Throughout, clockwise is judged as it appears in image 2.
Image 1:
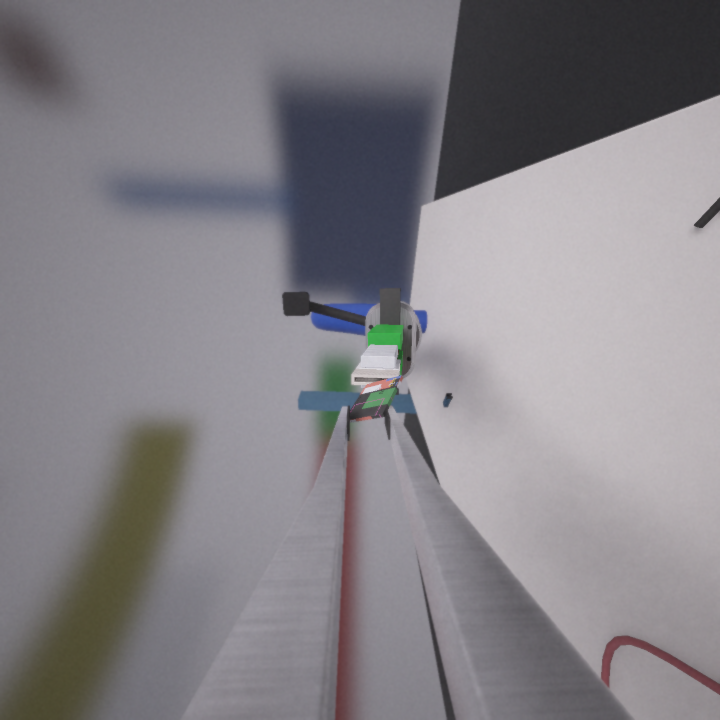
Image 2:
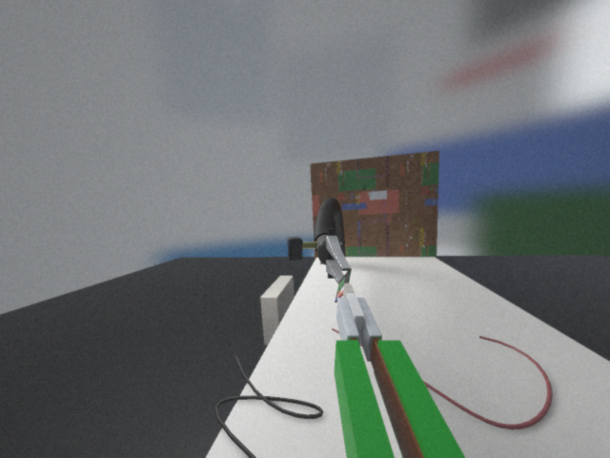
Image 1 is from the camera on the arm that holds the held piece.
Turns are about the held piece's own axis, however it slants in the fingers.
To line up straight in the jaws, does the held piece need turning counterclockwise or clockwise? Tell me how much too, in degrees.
Counterclockwise, 31°
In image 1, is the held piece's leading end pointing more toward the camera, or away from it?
Away
